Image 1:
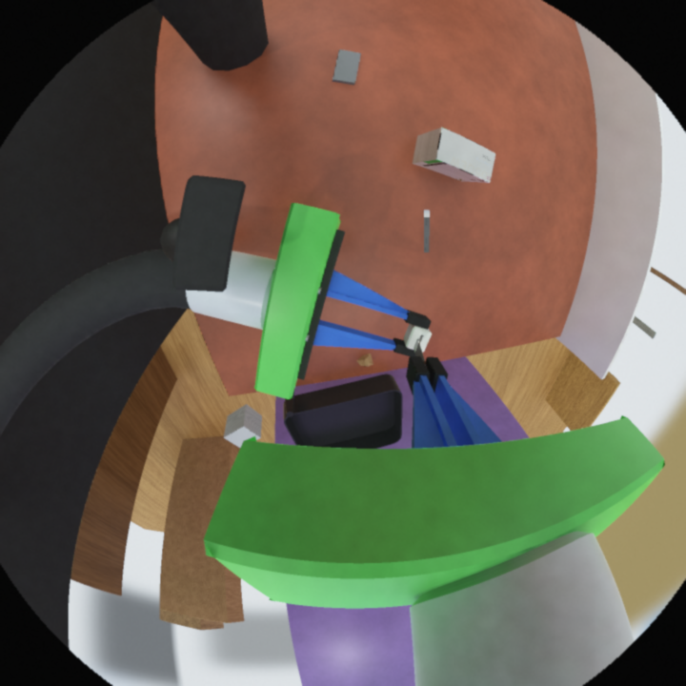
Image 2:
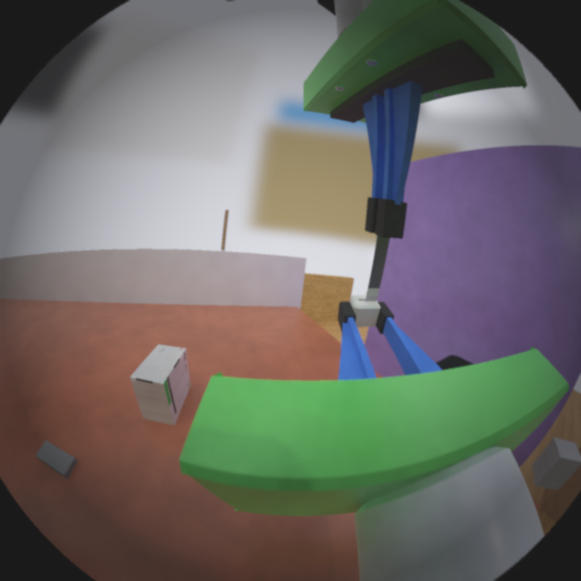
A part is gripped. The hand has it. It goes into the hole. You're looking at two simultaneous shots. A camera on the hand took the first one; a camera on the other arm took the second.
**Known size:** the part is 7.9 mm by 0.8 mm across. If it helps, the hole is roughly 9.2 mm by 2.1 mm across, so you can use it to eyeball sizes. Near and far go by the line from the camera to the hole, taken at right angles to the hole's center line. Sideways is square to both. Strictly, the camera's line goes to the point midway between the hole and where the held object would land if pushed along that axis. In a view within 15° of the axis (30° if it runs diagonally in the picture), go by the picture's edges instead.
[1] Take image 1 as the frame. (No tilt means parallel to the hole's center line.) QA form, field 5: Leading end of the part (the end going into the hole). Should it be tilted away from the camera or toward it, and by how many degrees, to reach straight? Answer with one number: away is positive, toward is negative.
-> -5°
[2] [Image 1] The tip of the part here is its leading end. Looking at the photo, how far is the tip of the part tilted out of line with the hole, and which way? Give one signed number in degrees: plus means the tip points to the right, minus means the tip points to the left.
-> 3°
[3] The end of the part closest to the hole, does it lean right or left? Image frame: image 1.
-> It leans right.
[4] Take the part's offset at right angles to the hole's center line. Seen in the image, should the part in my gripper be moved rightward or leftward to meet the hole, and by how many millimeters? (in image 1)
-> Rightward, 3.6 mm
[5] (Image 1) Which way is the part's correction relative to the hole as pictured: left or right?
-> Right
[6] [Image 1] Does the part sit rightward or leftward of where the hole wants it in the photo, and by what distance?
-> Leftward, 3.6 mm
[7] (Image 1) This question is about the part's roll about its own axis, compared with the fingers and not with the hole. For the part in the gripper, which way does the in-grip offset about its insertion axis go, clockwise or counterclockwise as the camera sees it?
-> clockwise
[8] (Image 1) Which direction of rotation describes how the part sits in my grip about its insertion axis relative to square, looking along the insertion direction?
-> Clockwise
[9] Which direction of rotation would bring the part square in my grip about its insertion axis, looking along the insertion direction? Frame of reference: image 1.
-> Counterclockwise
